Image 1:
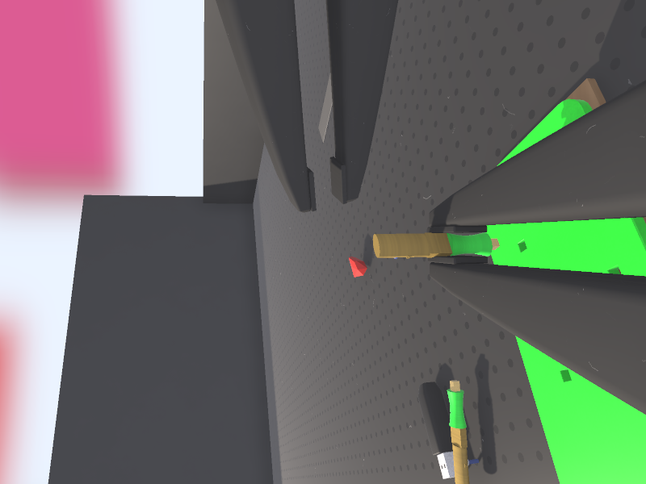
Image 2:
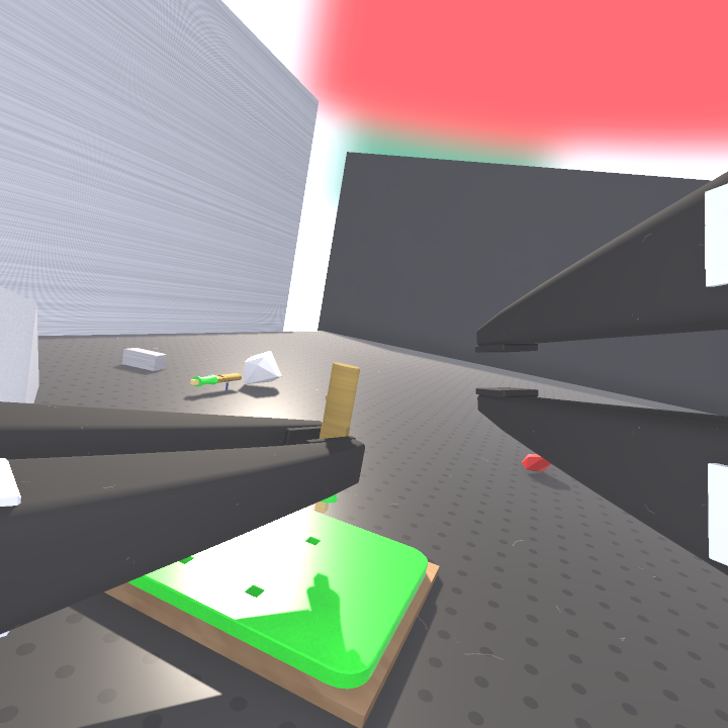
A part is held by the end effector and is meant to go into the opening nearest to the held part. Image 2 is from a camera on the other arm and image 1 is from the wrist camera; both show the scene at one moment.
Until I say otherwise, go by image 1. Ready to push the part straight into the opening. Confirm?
No. Twist the part 3.5 deg clockwise, as seen from its rear end. Move the part 0.9 mm toward the bottom of the picture. Then slide it straight in.

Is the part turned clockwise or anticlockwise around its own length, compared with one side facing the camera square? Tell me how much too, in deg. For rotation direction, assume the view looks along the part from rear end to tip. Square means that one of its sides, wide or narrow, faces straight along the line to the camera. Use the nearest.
Hard to tell from this view: probably between 1.0 deg clockwise and 39.0 deg anticlockwise. I'd look again from closer, or from another side.

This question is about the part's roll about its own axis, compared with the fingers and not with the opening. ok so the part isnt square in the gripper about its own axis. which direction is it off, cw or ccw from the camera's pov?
ccw

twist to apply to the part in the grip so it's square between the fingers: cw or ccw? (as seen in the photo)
cw
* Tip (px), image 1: (496, 244)
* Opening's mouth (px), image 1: (522, 245)
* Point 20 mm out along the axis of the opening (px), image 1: (479, 246)
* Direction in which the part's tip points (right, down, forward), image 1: [0.97, -0.01, 0.26]
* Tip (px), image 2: (321, 510)
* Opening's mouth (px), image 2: (313, 540)
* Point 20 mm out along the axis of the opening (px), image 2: (322, 487)
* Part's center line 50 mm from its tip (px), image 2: (345, 371)
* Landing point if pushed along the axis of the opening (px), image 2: (315, 541)
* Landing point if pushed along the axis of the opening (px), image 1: (521, 243)

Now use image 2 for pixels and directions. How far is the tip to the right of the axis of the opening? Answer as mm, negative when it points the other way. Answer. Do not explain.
0.9
